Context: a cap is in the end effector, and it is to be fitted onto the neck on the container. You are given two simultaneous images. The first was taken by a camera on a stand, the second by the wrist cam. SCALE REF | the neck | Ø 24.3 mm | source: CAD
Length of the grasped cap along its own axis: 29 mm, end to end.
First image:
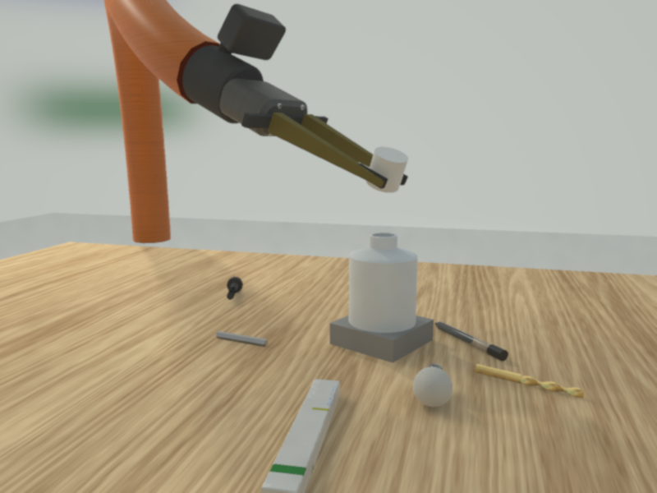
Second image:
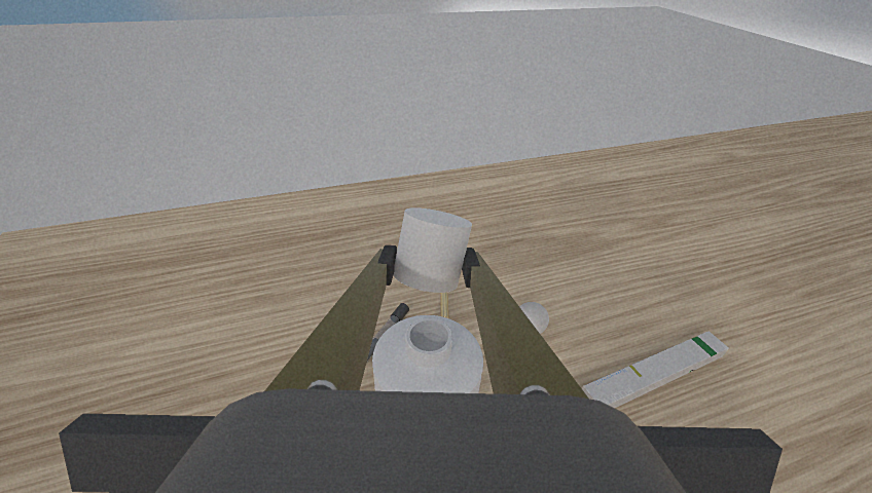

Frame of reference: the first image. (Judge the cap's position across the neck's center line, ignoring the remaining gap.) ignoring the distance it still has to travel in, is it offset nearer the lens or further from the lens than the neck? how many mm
further from the lens, 4 mm
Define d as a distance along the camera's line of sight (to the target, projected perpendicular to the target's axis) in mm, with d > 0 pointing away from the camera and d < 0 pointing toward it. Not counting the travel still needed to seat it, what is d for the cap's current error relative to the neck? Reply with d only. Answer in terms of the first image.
4
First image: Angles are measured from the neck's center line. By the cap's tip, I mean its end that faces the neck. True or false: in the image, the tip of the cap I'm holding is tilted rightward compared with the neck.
False
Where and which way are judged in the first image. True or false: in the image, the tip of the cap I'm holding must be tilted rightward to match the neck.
True
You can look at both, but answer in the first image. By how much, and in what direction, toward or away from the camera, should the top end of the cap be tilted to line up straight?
20.6° away from the camera
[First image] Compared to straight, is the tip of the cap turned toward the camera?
No
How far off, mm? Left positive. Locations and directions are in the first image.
2 mm
